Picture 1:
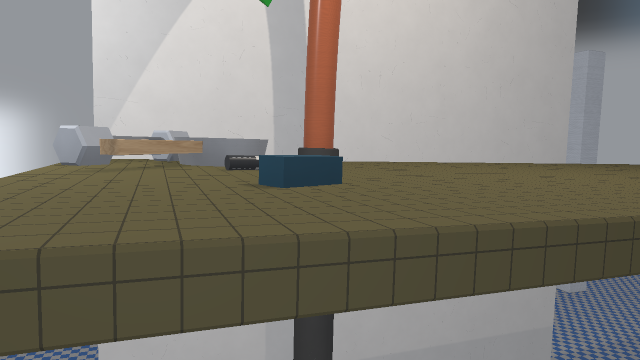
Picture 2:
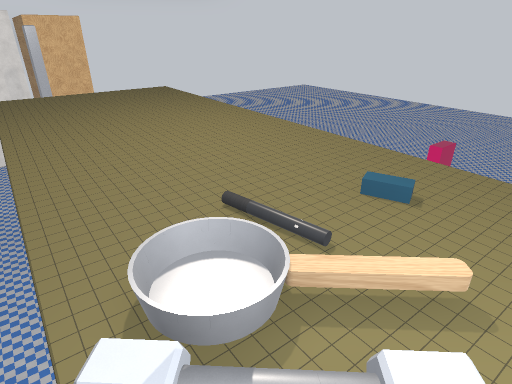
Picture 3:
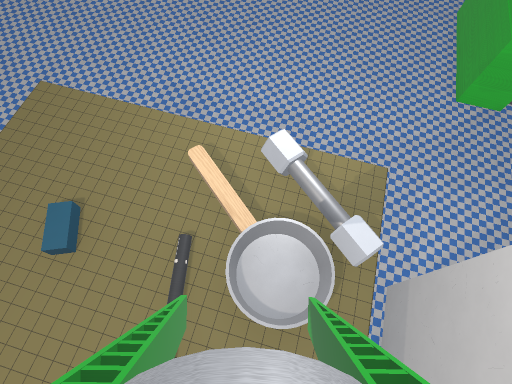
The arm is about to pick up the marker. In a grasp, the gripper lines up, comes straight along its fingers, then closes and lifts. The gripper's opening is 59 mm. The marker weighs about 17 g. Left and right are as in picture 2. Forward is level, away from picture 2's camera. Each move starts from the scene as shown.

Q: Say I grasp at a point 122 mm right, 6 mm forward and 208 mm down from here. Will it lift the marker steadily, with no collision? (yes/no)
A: yes

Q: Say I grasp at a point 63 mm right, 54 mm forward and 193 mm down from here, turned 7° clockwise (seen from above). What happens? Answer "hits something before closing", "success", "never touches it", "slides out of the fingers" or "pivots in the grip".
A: never touches it

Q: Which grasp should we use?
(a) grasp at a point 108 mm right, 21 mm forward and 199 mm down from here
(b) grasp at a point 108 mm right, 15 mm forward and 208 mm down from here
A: (b)

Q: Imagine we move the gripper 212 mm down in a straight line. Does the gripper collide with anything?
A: Yes

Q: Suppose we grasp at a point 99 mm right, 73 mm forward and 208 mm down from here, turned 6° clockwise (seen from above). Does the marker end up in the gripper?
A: No

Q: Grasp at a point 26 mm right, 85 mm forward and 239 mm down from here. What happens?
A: A finger hits the table on the way in.
